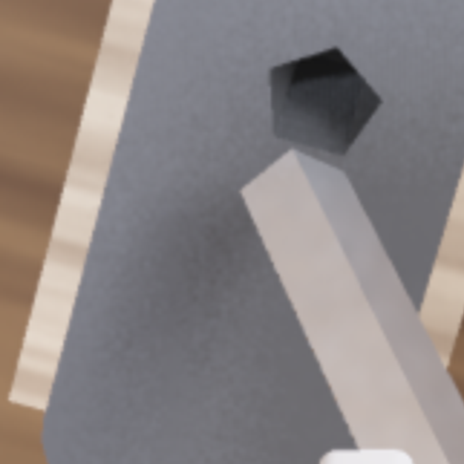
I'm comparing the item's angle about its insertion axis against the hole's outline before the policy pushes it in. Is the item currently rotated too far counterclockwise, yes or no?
Yes.
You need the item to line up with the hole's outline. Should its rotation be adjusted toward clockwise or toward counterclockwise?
It should be adjusted toward clockwise.
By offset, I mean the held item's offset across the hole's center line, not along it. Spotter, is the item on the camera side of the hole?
No
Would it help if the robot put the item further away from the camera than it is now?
No
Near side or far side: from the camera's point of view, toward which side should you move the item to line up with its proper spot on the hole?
Near side
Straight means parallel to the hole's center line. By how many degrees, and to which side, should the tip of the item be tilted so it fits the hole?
25° to the right
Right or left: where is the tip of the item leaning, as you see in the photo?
left
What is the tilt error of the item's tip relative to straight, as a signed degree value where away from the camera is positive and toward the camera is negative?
-5°
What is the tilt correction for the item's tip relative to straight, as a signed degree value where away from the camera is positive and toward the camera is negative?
+5°
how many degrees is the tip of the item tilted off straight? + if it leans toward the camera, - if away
+5°
